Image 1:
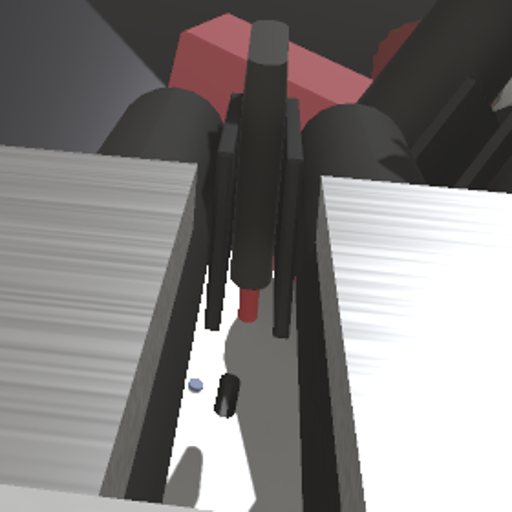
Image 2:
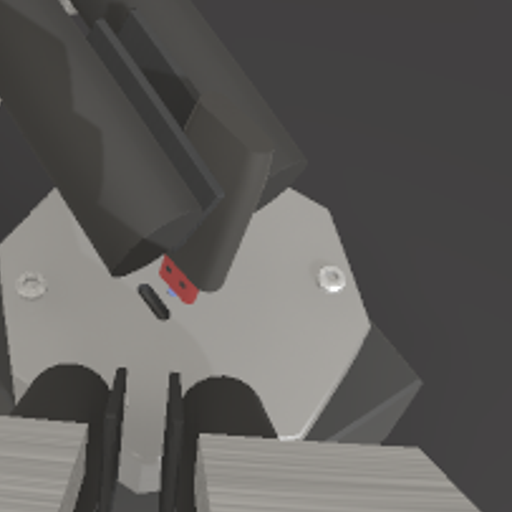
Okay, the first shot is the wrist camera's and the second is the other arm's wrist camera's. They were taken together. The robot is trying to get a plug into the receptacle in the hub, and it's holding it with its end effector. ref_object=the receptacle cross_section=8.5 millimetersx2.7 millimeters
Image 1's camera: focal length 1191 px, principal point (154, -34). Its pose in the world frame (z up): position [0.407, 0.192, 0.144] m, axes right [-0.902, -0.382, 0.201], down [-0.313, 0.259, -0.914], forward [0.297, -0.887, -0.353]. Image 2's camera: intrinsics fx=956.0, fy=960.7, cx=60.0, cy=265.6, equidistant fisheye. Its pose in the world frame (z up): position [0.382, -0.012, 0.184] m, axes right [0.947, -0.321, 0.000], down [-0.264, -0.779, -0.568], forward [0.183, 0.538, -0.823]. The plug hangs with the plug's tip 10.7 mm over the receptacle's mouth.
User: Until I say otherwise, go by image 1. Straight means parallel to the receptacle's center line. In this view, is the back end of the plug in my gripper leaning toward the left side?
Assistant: Yes

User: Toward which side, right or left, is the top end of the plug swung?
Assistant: left

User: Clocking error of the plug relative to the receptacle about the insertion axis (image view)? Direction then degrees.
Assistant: CCW 4 deg

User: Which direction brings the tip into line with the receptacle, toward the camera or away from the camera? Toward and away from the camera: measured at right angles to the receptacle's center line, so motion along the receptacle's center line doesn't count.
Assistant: toward

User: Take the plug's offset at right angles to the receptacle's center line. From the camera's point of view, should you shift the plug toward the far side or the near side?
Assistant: The near side

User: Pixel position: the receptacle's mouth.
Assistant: (227, 395)

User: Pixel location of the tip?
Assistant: (248, 304)

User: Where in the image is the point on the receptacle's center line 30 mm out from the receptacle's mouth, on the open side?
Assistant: (283, 196)

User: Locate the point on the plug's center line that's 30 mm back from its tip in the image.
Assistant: (265, 92)

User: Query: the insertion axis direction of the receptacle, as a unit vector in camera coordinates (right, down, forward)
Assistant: [-0.20, 0.91, 0.35]

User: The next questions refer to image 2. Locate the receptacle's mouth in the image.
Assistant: (153, 301)

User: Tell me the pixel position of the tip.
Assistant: (176, 287)

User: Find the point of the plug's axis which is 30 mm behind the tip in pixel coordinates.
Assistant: (224, 155)

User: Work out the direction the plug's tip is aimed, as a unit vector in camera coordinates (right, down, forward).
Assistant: [-0.14, 0.63, 0.76]

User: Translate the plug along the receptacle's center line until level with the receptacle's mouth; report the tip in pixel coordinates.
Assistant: (170, 321)

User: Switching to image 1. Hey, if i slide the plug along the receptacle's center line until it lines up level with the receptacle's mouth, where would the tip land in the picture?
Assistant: (229, 370)
